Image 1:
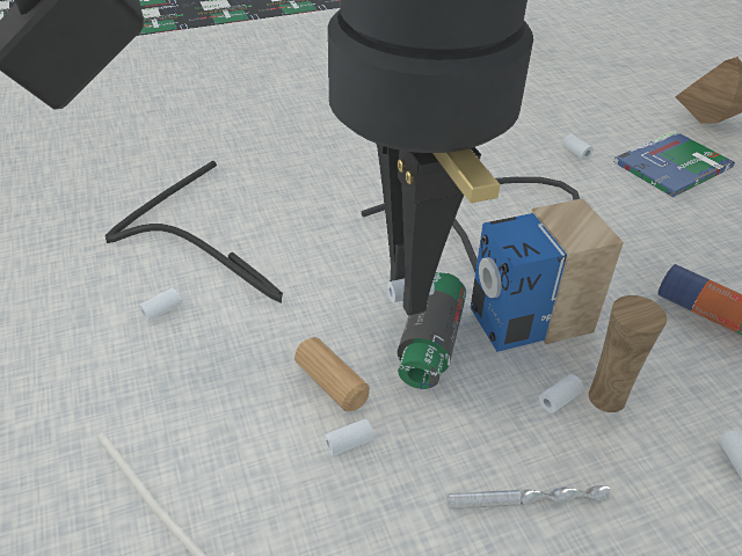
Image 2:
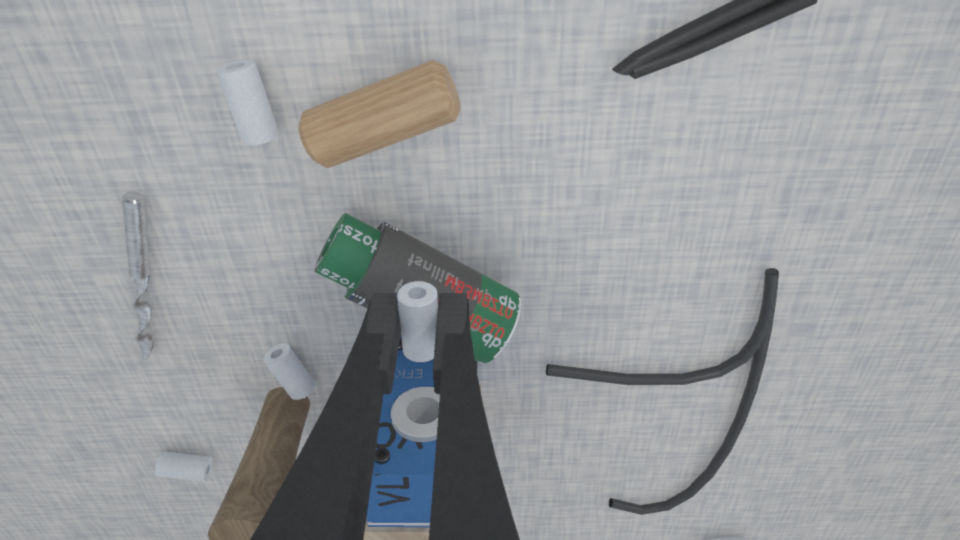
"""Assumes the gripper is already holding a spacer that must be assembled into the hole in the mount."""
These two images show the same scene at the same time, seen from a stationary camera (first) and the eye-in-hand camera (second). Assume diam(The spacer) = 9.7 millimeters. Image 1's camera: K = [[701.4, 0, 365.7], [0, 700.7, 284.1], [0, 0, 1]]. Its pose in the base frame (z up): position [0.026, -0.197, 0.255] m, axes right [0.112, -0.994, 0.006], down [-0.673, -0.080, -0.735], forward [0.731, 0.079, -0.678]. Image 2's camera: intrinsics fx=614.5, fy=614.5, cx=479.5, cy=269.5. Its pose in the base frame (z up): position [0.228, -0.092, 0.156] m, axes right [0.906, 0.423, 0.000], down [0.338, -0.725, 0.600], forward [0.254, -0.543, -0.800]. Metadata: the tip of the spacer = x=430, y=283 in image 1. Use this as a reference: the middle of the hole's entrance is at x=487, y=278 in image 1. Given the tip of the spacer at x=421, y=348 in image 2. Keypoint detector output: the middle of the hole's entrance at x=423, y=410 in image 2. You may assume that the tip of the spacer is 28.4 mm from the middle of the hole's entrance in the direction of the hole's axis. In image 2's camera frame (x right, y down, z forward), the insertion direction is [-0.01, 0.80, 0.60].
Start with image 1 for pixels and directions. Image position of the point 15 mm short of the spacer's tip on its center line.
x=399, y=290
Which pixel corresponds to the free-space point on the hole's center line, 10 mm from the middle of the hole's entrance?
x=467, y=282
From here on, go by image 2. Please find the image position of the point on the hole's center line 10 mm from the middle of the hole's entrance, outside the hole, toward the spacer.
x=422, y=386
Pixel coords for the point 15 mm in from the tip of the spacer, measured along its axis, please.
x=418, y=305
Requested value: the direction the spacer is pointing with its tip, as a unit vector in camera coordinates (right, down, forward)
[0.00, 0.79, 0.61]
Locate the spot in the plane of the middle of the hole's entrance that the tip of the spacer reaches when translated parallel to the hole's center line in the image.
x=425, y=419
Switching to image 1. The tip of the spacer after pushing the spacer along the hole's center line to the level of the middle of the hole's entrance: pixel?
x=487, y=271
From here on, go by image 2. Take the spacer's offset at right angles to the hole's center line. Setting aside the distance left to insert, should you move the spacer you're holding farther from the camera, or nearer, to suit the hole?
Farther
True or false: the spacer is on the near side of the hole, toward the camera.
True
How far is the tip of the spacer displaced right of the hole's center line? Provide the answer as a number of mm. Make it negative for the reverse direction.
+0.5
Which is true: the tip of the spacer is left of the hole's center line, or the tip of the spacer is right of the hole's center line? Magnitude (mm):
right, 0.5 mm
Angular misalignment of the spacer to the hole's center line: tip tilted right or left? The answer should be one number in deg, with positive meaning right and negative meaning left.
+0.9
